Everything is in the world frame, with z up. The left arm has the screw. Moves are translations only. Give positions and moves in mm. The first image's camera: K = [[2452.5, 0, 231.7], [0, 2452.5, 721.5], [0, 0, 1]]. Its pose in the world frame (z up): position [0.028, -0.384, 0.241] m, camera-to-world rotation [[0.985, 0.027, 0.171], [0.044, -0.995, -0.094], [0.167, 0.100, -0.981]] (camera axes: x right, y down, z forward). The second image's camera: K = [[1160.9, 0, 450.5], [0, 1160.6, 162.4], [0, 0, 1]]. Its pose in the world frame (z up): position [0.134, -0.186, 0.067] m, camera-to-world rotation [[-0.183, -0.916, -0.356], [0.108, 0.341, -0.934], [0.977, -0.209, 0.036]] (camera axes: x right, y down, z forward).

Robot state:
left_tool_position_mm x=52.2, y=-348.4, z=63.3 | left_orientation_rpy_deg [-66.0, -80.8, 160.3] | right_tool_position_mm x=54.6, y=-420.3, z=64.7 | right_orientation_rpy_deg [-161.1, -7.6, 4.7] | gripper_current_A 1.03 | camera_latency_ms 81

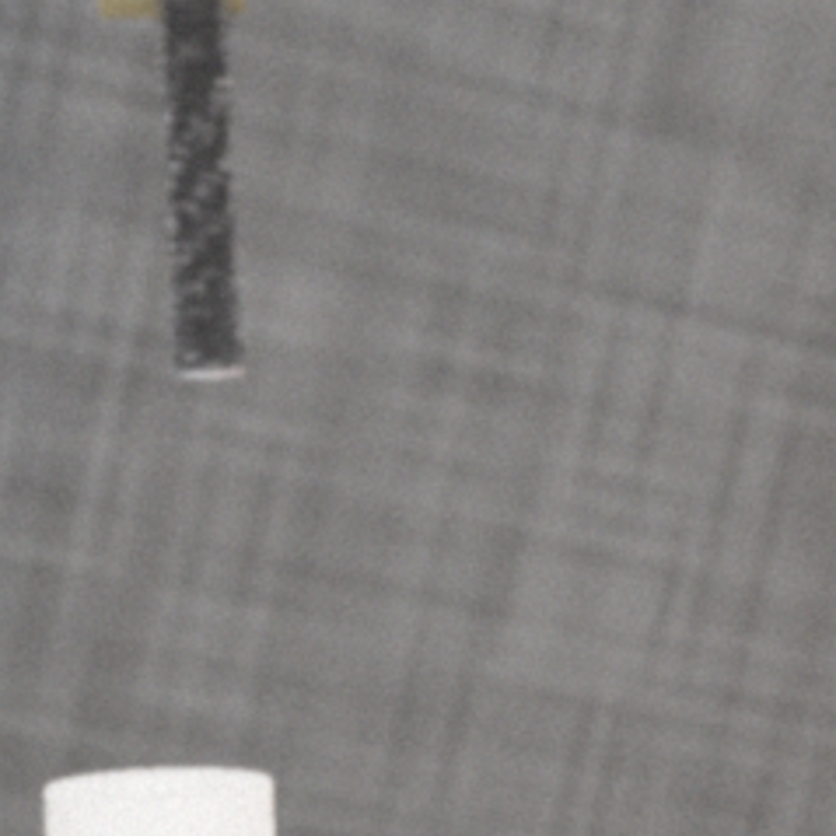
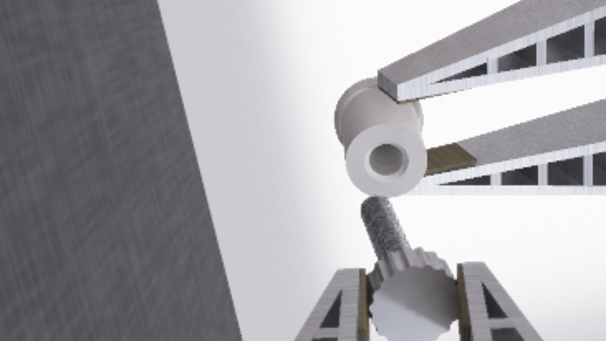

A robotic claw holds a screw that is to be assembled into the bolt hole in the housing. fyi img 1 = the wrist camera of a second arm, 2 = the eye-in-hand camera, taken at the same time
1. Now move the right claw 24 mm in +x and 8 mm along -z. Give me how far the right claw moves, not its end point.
x=24.0, y=0.0, z=-8.0
